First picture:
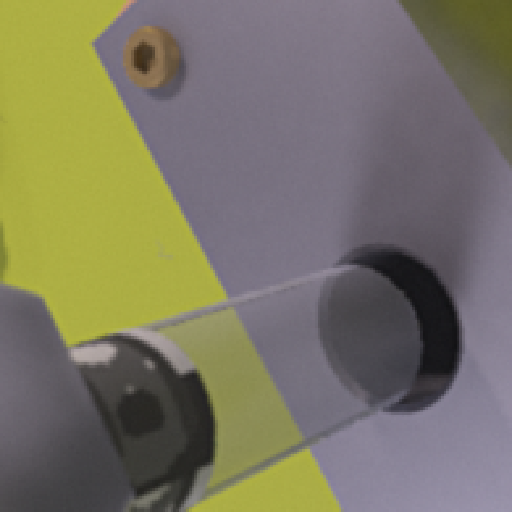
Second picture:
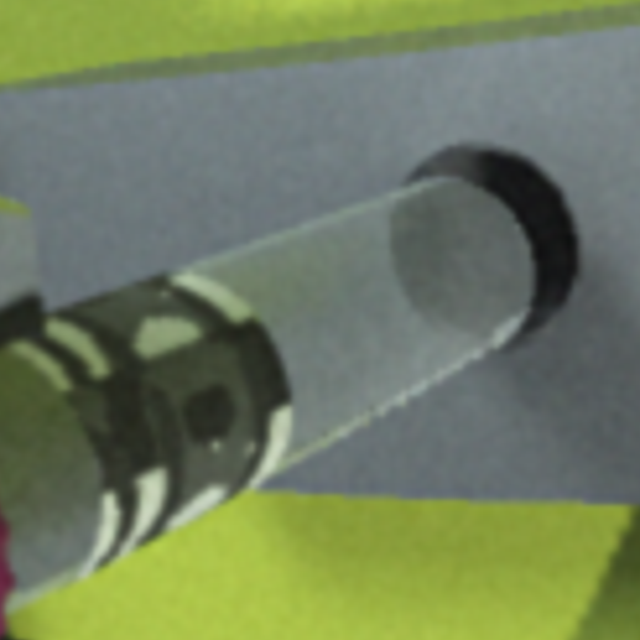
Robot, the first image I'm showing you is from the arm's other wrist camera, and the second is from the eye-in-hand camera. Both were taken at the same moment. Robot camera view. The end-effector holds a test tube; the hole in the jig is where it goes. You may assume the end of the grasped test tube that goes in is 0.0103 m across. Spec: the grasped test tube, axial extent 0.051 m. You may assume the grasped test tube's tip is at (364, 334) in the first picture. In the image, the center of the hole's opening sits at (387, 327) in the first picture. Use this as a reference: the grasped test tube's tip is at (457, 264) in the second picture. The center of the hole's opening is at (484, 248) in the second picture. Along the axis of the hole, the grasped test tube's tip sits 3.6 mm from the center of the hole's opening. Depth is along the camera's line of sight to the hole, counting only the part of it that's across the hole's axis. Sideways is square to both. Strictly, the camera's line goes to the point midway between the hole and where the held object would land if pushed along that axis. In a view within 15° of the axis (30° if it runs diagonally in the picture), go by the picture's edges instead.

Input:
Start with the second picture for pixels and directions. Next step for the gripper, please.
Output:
It's lined up and straight, so guide it straight in.
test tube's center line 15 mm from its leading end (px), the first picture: (247, 381)
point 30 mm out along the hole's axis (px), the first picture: (130, 432)
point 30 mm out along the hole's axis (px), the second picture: (170, 390)
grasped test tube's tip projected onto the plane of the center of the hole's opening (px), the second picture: (486, 250)
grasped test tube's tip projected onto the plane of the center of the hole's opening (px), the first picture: (387, 325)
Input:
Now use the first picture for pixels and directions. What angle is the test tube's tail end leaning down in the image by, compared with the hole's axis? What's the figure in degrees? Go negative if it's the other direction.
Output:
0
